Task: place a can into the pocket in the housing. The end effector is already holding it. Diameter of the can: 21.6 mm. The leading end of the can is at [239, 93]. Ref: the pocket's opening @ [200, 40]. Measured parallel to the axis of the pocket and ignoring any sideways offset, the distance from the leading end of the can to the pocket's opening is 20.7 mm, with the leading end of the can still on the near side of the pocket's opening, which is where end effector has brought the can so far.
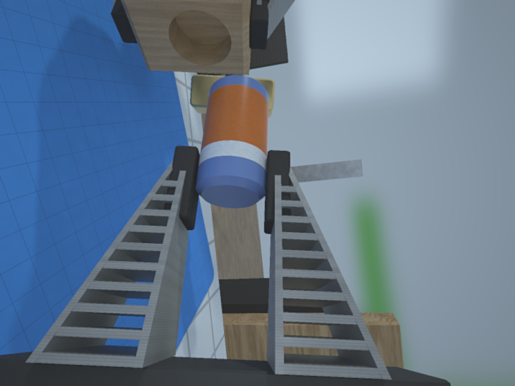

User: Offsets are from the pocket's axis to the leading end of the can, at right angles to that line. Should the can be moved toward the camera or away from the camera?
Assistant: toward the camera
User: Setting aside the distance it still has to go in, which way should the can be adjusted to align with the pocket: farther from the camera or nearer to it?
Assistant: Nearer
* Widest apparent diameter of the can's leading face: 48 px
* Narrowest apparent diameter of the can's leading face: 34 px
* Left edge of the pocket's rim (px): [168, 33]
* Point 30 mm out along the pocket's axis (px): [189, 101]
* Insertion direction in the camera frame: [0.04, -0.90, 0.43]
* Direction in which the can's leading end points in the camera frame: [0.04, -0.90, 0.43]
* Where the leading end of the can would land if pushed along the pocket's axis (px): [242, 54]
